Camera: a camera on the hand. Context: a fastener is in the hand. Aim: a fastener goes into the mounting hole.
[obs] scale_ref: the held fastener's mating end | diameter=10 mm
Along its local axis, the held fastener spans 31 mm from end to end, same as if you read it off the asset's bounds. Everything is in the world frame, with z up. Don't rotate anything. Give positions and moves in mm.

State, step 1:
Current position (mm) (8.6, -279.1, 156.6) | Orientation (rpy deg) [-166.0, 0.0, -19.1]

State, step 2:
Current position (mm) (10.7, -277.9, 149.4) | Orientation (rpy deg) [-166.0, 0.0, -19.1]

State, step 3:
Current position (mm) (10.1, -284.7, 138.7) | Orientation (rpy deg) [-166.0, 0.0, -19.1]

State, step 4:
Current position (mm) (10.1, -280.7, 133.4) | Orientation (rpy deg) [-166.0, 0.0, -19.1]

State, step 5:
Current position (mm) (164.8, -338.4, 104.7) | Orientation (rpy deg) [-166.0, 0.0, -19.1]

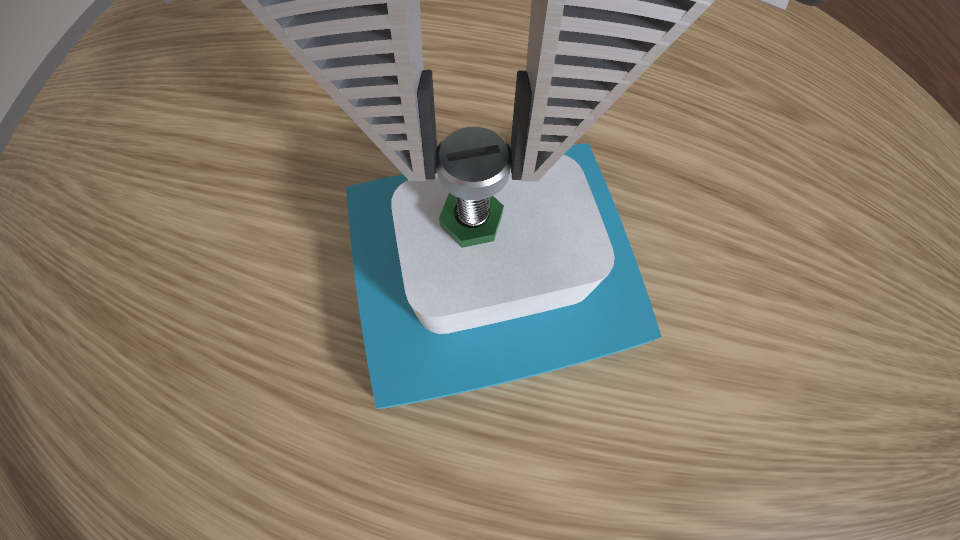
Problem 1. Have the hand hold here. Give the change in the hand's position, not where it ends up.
(0.0, 0.0, 0.0)
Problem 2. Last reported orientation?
[-166.0, 0.0, -19.1]
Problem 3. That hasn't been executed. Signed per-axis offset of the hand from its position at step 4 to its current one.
(154.7, -57.7, -28.7)
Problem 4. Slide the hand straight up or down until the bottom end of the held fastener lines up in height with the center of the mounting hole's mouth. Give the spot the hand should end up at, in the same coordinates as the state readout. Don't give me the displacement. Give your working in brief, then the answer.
Now at (164.8, -338.4, 104.7)
Move by (0.0, 0.0, -0.2)
x: 164.8 + 0.0 = 164.8
y: -338.4 + 0.0 = -338.4
z: 104.7 - 0.2 = 104.5
So: (164.8, -338.4, 104.5)
